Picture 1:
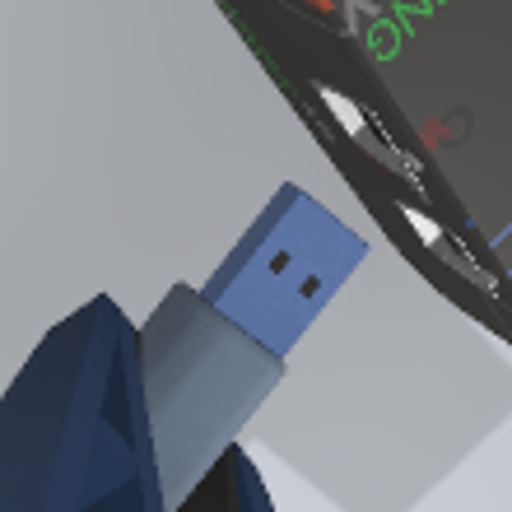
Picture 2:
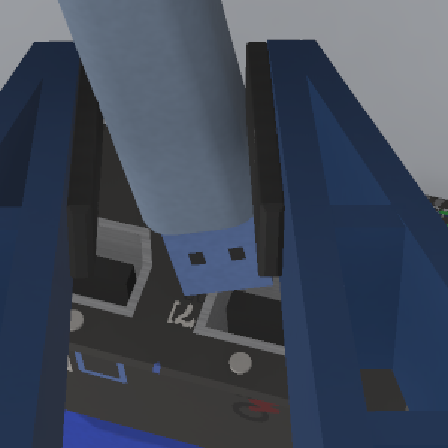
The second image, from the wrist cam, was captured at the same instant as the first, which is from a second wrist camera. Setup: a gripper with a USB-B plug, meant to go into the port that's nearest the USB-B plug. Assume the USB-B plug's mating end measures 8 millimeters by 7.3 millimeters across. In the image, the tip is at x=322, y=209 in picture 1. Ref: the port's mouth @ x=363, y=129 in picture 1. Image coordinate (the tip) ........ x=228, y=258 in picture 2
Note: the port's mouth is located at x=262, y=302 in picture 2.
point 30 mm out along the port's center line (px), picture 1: x=109, y=390
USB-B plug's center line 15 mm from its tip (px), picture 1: x=211, y=350
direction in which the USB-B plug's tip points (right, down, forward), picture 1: [0.61, -0.78, -0.15]
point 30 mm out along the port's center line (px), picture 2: x=248, y=103
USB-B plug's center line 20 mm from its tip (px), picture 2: x=182, y=119
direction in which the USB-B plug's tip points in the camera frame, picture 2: [0.22, 0.61, 0.76]
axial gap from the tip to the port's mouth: 6.7 mm
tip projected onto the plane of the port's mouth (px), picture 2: x=232, y=296
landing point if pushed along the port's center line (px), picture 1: x=379, y=151
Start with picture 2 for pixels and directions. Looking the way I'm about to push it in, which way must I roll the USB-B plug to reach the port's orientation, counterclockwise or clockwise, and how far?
Clockwise, 19°.
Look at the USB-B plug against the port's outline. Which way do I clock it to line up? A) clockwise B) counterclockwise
A
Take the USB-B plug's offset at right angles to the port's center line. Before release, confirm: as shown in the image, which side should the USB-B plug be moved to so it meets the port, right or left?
Right
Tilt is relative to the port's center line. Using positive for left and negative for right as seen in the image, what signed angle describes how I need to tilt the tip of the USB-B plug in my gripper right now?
8°
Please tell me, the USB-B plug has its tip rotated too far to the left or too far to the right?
Too far to the right.
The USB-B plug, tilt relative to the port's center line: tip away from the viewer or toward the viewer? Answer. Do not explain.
toward
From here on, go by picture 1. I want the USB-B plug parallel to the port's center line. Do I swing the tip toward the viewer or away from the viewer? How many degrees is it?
5° away
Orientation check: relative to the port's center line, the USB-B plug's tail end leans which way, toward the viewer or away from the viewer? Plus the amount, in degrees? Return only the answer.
5° away
